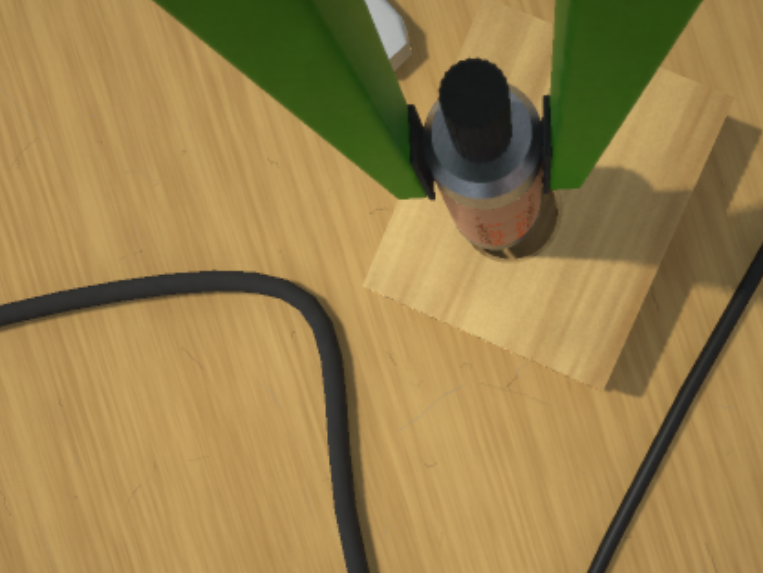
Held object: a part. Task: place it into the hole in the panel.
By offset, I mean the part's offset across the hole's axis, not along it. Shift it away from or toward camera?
Toward

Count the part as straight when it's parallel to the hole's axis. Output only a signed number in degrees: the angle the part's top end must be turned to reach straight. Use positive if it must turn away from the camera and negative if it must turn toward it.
-2

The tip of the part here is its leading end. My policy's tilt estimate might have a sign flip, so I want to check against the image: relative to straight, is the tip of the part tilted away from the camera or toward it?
The tip is tilted toward the camera.

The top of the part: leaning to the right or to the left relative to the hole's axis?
right

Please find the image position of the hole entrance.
[511, 211]

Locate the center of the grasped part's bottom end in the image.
[496, 208]

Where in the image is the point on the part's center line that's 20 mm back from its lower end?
[489, 174]

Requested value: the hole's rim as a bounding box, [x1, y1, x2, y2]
[464, 164, 557, 258]

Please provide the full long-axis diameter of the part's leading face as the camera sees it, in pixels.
71

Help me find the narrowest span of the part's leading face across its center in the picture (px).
70

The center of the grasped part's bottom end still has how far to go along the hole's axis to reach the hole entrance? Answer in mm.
2 mm

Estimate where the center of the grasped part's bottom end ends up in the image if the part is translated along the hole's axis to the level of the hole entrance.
[496, 211]

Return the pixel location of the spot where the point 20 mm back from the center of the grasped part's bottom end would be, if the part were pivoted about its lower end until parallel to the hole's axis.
[487, 177]
